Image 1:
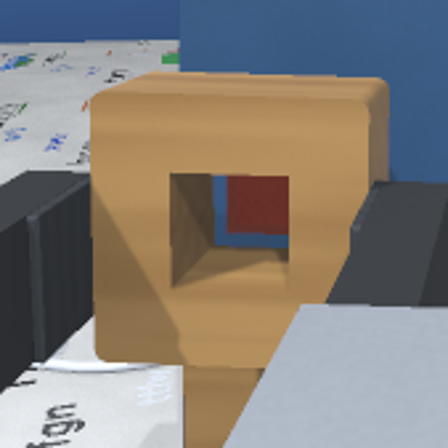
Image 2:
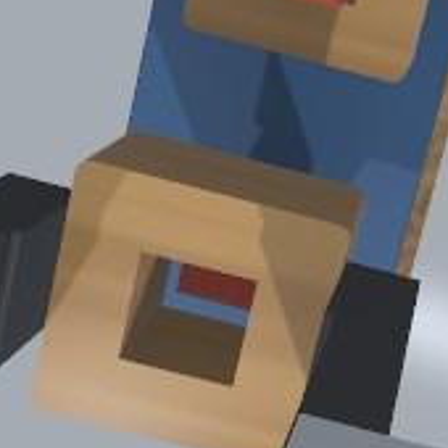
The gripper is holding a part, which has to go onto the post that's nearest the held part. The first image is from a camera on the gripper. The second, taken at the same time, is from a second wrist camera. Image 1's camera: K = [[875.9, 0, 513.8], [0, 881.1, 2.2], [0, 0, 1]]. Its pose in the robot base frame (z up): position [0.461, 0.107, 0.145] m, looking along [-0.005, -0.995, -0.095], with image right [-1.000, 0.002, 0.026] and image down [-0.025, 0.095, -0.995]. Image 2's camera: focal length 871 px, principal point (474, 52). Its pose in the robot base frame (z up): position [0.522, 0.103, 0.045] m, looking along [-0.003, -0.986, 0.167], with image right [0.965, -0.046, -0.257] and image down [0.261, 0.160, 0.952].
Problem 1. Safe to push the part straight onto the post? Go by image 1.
Yes. It's lined up and straight, so guide it straight on.
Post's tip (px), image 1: (268, 193)
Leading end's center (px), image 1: (266, 195)
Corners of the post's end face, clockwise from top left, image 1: (235, 159), (302, 161), (301, 226), (235, 224)
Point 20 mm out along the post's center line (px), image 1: (219, 244)
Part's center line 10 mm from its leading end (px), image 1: (242, 219)
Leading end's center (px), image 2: (223, 271)
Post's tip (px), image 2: (225, 267)
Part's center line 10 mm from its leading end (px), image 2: (200, 302)
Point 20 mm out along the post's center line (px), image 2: (175, 334)
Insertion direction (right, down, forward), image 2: [0.03, -0.17, 0.99]
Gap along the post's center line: 1 mm
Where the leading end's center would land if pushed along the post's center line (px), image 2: (225, 267)
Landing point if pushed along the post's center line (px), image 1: (268, 193)
